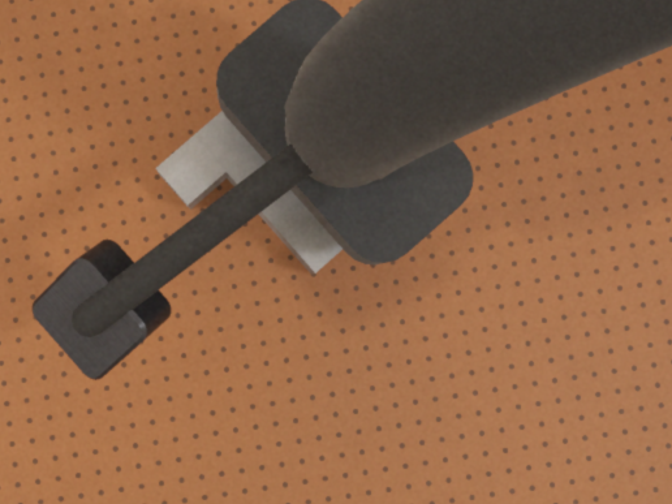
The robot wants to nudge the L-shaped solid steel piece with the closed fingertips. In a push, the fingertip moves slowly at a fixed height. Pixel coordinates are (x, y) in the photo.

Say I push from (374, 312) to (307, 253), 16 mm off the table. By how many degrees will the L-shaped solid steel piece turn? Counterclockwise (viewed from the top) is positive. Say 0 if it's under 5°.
0
